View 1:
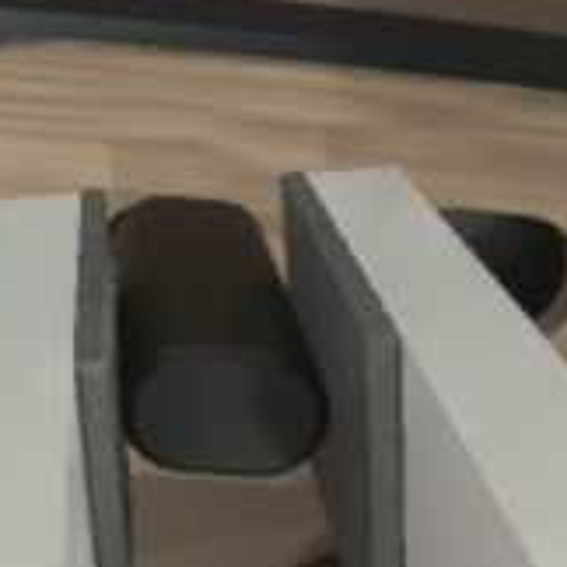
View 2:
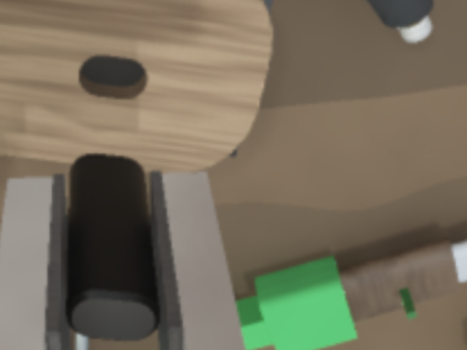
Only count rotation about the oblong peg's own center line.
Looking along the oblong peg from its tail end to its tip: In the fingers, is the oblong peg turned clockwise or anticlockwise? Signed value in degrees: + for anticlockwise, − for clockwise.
-10.2
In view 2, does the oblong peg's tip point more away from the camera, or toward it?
away
